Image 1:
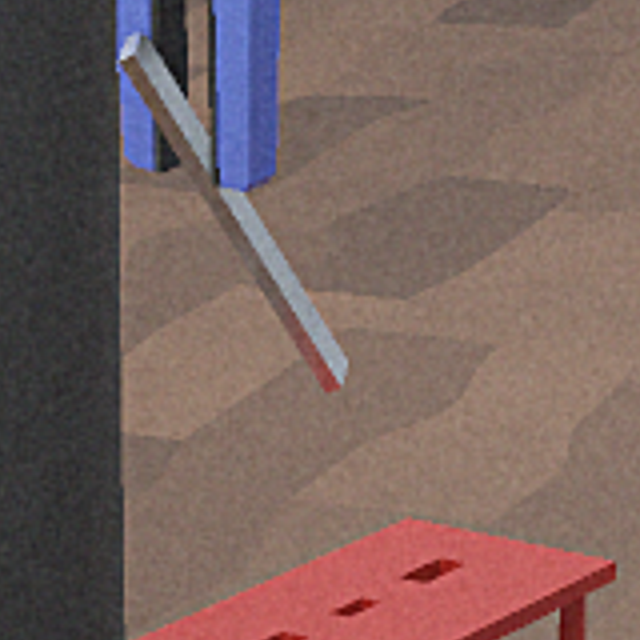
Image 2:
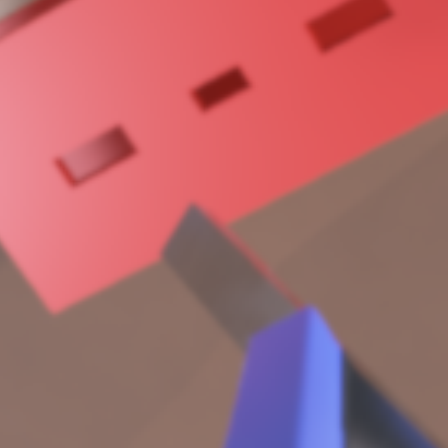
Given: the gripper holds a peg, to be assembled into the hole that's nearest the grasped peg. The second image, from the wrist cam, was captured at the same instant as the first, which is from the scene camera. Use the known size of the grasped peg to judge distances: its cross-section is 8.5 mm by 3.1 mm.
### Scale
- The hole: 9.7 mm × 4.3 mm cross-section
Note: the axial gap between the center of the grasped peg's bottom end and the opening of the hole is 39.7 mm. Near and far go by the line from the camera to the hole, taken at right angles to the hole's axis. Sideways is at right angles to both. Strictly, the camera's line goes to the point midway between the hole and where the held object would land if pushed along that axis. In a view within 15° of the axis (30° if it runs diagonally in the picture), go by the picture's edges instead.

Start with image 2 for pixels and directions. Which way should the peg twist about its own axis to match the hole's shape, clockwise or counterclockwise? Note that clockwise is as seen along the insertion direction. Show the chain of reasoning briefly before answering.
Across its tip, its midline runs from (167, 257) to (200, 204)
Matched to the hole, that would run from (158, 250) to (208, 211)
So it's rolled about 24° counterclockwise
Final answer: clockwise

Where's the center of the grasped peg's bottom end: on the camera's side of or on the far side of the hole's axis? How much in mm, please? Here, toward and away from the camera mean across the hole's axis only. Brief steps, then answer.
Image 2: tip at (183, 230), hole at (219, 89)
Image 1: tip at (337, 378), hole at (355, 607)
Let g be the gap along the axis, d the offset away from image 2's camera, and s the offset to the right in image 2
s ≈ 2.4 mm
In image 2 it looks 19.7 mm out along the axis: 0.36 g + 0.93 d - 0.01 s = 19.7
In image 1 it looks 39.4 mm out along the axis: 0.95 g + 0.33 d - 0.02 s = 39.4
Solving: g = 39.5 mm, d = 5.9 mm
Final answer: far side, 5.9 mm

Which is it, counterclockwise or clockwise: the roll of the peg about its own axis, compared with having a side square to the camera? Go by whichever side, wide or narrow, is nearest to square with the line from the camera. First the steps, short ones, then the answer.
Across its tip, its midline runs from (167, 257) to (200, 204)
Square to the camera, that would run from (160, 252) to (206, 209)
So it's rolled about 19° counterclockwise
Final answer: counterclockwise

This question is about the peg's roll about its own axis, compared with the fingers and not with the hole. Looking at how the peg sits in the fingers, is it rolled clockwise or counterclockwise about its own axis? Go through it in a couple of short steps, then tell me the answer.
Across its tip, its midline runs from (167, 257) to (200, 204)
Square in the fingers, that would run from (157, 248) to (209, 213)
So it's rolled about 29° counterclockwise
Final answer: counterclockwise

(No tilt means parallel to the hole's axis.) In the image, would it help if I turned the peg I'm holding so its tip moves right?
Yes

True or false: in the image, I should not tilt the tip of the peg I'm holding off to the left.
True

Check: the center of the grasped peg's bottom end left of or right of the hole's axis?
right

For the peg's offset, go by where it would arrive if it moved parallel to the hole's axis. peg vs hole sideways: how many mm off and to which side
2.4 mm, right
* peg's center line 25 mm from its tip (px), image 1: (265, 262)
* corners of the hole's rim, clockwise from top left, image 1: (329, 612), (361, 597), (380, 601), (349, 617)
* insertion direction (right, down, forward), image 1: [-0.01, 0.93, 0.38]
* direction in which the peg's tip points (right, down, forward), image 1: [0.47, 0.72, 0.51]
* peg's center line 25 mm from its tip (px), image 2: (261, 315)
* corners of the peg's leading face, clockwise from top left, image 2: (191, 200), (208, 208), (176, 261), (158, 253)
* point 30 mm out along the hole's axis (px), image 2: (191, 160)
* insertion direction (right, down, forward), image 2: [0.03, -0.34, 0.94]
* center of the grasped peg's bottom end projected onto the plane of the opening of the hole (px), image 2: (221, 126)
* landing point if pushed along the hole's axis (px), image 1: (339, 596)

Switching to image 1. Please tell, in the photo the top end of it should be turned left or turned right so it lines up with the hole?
right

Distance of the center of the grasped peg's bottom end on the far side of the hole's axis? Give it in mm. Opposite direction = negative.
5.8
